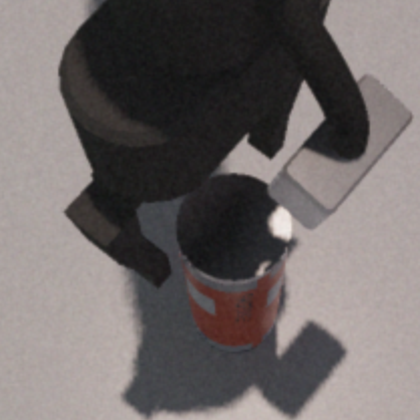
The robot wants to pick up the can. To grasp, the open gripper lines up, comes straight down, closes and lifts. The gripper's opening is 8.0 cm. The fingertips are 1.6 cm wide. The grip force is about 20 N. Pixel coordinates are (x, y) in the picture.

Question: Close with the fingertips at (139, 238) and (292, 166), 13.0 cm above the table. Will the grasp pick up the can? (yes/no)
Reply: yes
